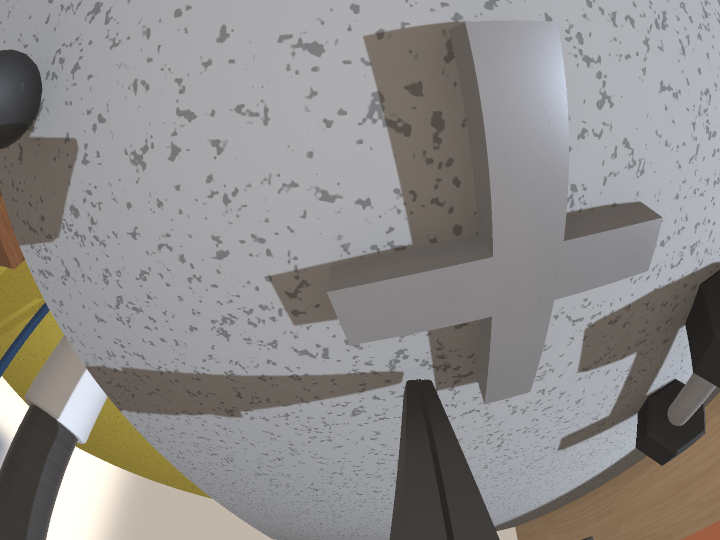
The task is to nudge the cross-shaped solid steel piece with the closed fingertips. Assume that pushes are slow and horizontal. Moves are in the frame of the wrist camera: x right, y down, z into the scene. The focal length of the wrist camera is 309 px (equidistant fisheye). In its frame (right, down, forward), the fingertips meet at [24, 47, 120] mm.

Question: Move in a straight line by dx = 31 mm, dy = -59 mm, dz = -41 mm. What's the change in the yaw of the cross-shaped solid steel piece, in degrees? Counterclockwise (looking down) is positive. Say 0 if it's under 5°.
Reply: 0
